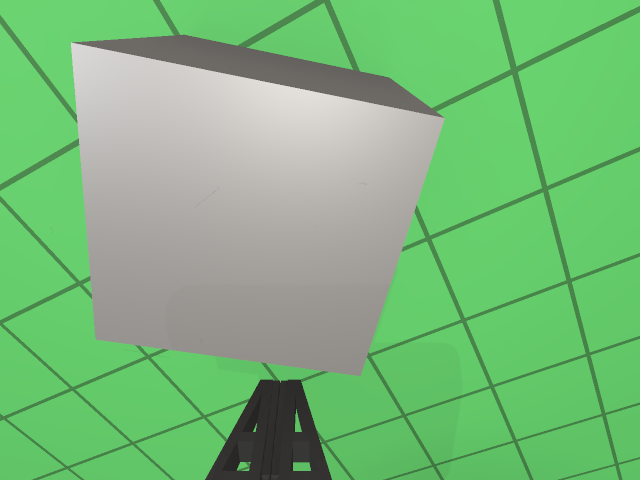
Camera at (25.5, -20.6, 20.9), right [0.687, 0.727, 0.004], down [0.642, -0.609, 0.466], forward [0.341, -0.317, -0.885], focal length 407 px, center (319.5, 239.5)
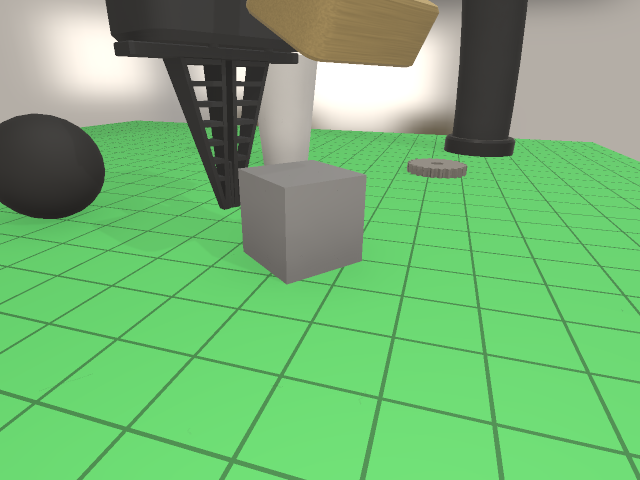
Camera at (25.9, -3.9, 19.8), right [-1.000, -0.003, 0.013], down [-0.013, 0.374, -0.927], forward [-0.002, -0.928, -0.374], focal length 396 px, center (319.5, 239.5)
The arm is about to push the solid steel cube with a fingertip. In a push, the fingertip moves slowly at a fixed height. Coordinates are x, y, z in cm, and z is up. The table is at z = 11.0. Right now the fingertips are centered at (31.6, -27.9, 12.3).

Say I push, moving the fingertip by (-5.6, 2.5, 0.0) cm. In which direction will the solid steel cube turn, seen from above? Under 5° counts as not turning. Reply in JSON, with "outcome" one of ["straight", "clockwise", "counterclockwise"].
{"outcome": "clockwise"}

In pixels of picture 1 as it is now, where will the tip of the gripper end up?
(179, 204)

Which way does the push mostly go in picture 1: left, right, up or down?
up

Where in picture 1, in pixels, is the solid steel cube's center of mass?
(264, 189)

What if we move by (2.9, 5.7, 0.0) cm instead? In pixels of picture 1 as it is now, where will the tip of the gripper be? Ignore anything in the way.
(501, 338)

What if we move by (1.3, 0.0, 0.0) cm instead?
(310, 406)

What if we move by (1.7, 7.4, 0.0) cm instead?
(533, 276)

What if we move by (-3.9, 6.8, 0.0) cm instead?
(372, 127)

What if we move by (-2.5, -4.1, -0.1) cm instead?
(128, 407)
